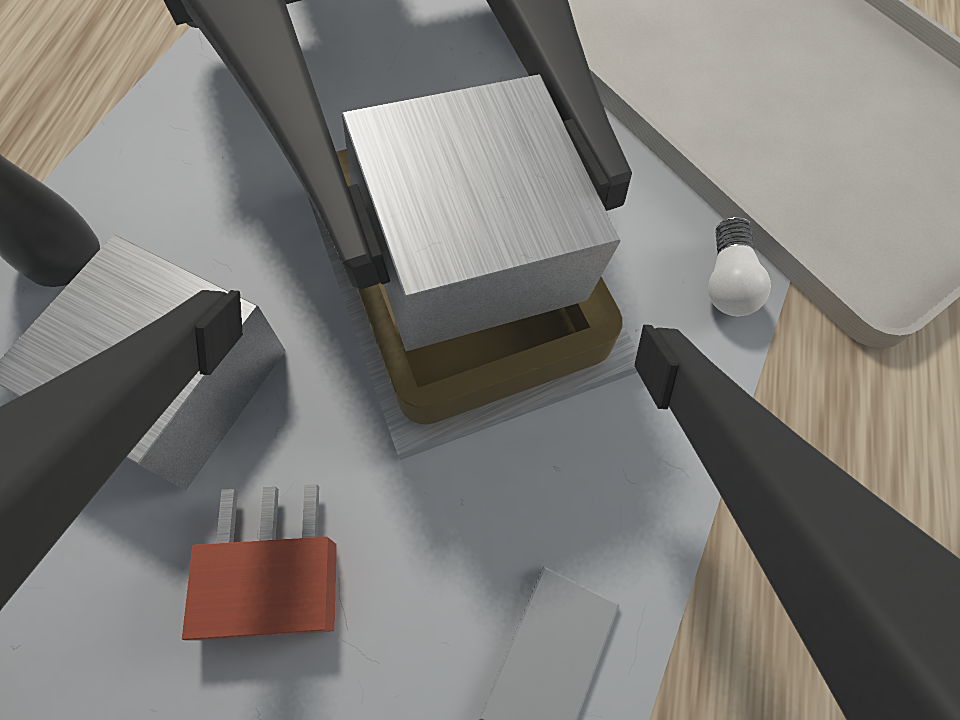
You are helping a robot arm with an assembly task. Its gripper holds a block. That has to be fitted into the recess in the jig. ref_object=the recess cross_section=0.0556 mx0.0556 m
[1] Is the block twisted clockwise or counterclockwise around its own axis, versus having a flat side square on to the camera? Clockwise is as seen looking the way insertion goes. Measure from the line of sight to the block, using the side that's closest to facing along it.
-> counterclockwise
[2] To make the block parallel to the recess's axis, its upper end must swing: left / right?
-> left
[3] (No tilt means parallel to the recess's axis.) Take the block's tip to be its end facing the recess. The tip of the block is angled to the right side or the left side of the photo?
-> It is angled to the left side.
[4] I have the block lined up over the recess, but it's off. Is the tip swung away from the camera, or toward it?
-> Away from the camera.
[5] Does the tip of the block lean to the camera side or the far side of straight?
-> It leans to the far side, by 2°.
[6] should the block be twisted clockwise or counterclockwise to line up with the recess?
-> counterclockwise
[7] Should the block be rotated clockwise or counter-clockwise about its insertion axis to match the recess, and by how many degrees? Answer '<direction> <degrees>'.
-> counter-clockwise 2
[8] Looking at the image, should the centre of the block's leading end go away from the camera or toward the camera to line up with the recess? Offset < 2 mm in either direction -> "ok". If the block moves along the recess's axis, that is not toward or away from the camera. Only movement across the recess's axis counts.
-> ok
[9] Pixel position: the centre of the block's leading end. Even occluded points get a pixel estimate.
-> [467, 245]
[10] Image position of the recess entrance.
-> [472, 281]
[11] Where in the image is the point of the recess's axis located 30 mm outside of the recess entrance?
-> [473, 224]
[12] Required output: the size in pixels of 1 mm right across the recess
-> 3.2
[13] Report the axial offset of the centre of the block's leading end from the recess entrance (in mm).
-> 19.7 mm
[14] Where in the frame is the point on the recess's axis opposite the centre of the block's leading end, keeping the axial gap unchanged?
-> [473, 246]
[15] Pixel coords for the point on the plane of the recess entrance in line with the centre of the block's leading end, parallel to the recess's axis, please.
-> [467, 280]
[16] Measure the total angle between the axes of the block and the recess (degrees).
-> 5°
